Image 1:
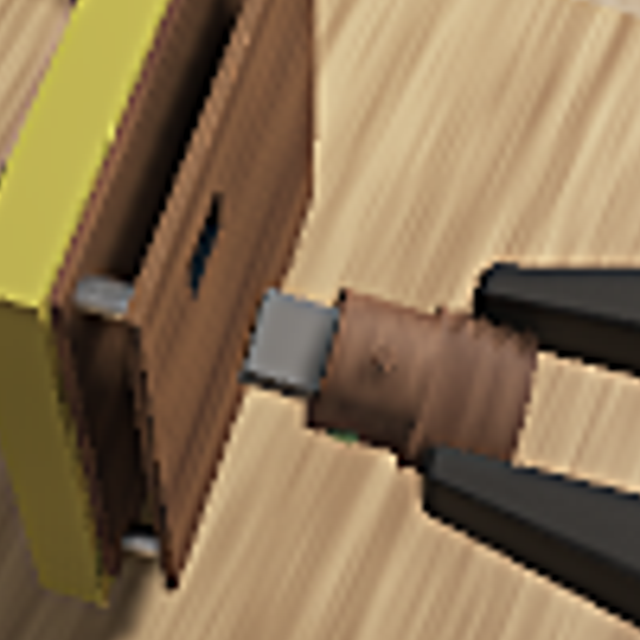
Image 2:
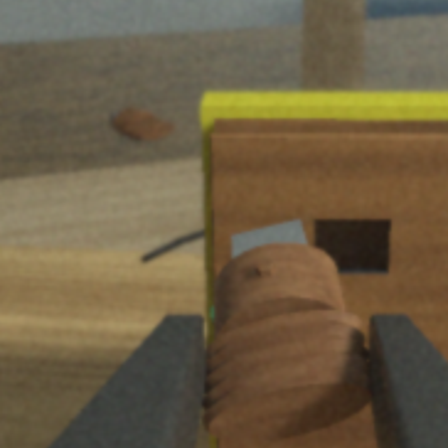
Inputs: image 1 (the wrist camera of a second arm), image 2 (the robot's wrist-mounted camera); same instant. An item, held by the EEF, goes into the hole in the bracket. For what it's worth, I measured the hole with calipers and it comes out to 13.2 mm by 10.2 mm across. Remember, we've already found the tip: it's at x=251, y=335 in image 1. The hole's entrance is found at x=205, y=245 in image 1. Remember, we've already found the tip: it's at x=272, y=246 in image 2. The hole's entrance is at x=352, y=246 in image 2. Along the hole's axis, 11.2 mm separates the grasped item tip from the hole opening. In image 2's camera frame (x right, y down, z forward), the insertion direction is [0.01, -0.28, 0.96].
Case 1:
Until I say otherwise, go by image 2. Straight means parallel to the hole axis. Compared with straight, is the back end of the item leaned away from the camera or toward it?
Away from the camera

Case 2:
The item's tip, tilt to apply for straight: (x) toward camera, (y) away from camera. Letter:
y

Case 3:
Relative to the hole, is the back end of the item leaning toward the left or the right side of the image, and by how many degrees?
Toward the right side, 3 degrees

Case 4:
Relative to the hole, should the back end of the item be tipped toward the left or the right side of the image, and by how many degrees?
Toward the left side, 3 degrees

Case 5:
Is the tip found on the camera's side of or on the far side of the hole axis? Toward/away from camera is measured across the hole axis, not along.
Camera's side

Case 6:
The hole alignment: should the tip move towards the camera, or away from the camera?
Away
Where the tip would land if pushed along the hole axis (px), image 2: x=273, y=222
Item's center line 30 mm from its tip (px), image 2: x=285, y=371
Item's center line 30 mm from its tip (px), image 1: x=464, y=398
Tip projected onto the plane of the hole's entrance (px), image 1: x=171, y=314
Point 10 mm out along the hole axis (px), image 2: x=356, y=268

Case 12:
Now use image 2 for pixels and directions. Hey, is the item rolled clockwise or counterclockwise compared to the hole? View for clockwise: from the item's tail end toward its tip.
Counterclockwise
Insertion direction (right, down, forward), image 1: [-0.96, -0.25, 0.16]

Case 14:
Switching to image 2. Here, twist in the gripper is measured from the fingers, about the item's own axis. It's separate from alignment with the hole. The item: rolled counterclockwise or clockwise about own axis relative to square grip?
Counterclockwise
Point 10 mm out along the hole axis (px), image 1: x=273, y=262
